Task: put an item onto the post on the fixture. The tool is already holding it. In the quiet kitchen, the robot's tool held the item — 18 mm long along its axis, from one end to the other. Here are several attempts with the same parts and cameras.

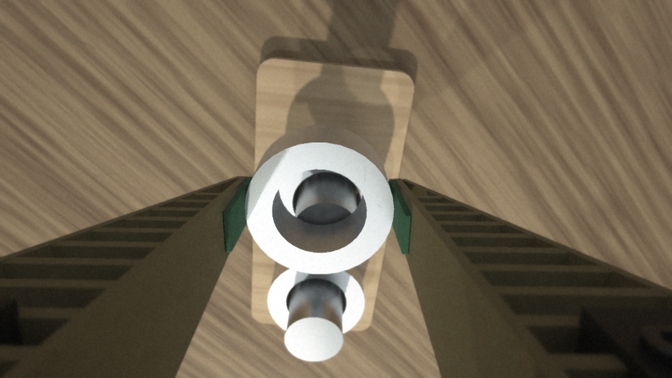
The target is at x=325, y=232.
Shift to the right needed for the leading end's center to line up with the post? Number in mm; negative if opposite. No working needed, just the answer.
2.5

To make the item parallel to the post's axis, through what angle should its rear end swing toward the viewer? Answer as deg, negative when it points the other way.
0

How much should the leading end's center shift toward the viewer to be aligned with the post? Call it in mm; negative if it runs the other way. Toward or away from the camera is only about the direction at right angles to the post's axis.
-18.5

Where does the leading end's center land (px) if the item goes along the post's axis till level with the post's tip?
x=321, y=186

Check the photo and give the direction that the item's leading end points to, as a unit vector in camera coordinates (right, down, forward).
[0.01, -0.43, 0.90]

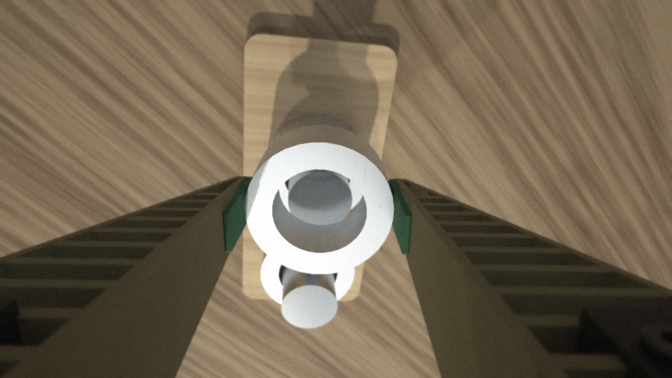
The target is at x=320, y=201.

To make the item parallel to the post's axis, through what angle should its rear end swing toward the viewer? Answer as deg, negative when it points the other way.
-2

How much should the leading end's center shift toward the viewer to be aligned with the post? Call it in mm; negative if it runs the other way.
-11.4

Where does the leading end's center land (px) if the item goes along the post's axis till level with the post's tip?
x=319, y=174

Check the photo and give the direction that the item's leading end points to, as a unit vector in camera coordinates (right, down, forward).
[0.01, -0.43, 0.90]

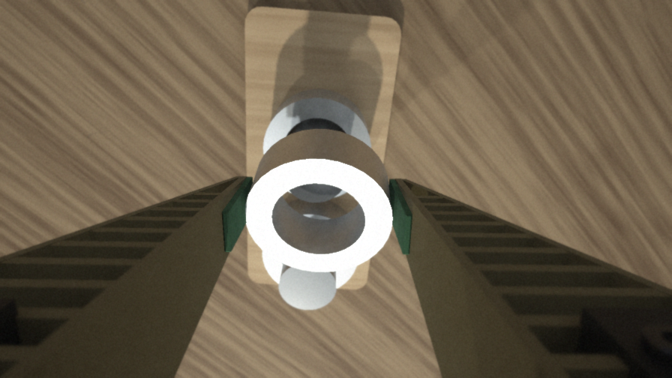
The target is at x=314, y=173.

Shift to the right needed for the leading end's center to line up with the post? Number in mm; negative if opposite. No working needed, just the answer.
-2.9

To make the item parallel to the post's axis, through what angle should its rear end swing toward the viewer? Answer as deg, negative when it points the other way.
11

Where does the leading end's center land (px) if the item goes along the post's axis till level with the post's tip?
x=322, y=173

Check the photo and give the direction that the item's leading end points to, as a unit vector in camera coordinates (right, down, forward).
[0.04, -0.60, 0.80]

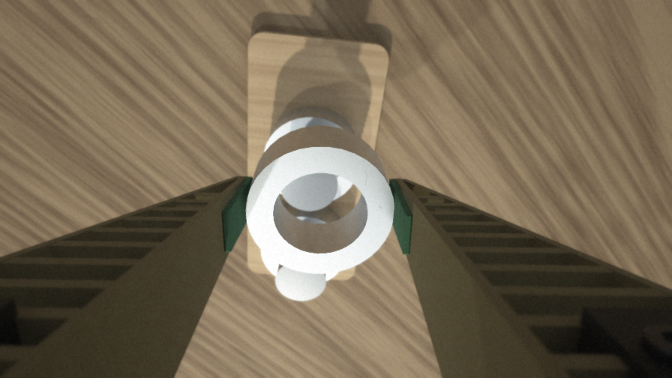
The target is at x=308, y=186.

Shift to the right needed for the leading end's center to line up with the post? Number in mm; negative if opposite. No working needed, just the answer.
-4.3

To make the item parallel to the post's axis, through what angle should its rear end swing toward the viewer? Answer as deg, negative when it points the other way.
-1

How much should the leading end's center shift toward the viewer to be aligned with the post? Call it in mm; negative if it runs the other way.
-15.6

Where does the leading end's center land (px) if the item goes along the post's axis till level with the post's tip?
x=322, y=153

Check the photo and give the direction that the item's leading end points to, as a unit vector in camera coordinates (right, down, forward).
[-0.04, -0.47, 0.88]

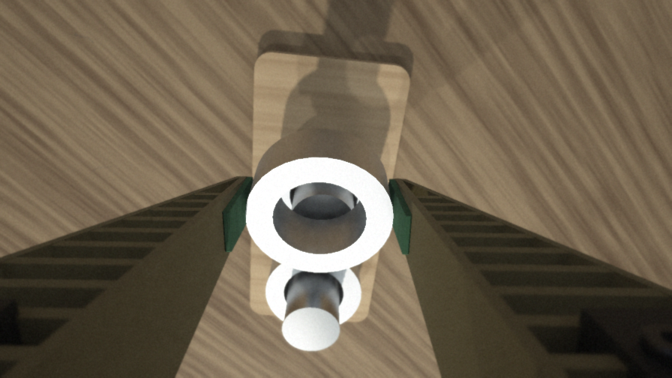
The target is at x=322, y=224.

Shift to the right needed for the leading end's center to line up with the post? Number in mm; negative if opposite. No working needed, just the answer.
1.2

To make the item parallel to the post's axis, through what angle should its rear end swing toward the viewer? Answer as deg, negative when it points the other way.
10

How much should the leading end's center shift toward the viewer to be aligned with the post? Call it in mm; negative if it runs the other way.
-17.5

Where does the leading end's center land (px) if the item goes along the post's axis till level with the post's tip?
x=321, y=181

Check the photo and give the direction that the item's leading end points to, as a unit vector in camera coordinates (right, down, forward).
[0.00, -0.58, 0.81]

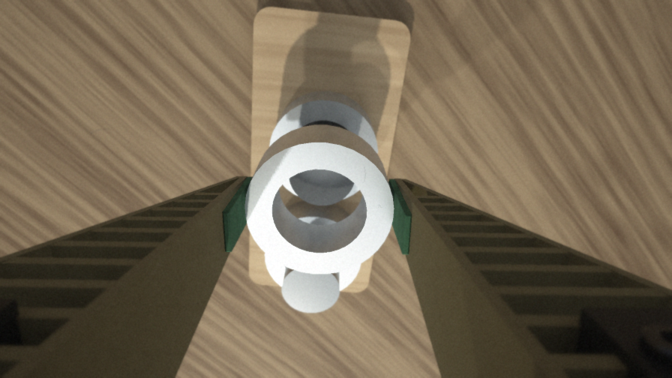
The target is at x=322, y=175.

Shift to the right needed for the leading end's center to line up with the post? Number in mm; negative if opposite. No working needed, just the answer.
0.0

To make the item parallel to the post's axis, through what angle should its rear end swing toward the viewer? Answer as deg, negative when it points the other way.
0

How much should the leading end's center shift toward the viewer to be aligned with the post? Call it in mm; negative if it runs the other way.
0.0

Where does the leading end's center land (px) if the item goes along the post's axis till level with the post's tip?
x=322, y=175

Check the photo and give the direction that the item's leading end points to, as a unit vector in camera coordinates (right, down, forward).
[0.01, -0.43, 0.90]

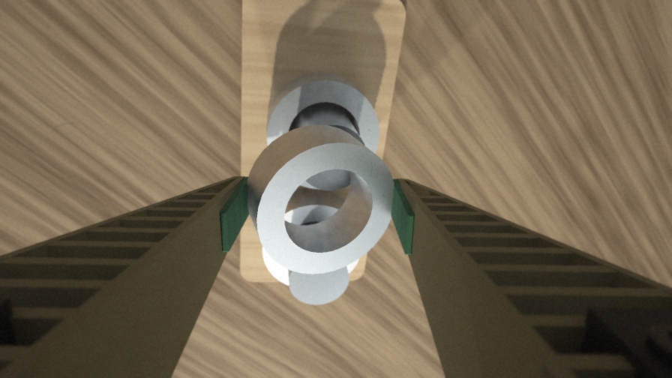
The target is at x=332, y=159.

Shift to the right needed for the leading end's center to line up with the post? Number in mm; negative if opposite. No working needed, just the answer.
9.8

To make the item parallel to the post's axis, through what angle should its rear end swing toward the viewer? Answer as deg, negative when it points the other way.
4

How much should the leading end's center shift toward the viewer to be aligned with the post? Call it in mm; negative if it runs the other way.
5.7

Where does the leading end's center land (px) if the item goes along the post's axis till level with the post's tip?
x=310, y=181

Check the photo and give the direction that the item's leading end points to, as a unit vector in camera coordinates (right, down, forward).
[-0.36, -0.42, 0.83]

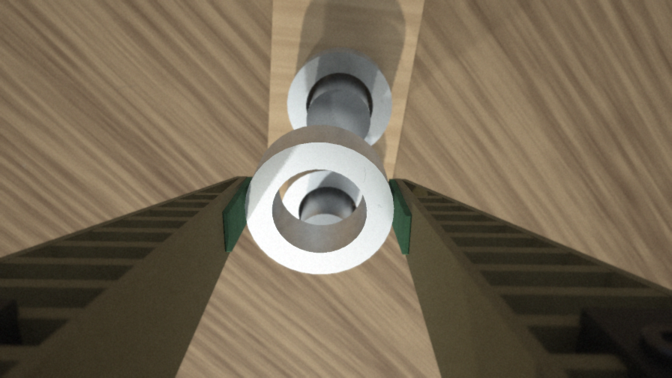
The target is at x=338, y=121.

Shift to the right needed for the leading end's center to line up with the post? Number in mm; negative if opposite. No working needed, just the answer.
3.4

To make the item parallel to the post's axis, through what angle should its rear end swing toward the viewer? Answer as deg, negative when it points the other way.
0

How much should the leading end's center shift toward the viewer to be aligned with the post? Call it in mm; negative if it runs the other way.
16.7

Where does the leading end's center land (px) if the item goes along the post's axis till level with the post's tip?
x=324, y=161

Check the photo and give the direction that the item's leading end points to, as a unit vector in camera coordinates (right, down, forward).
[0.01, -0.43, 0.90]
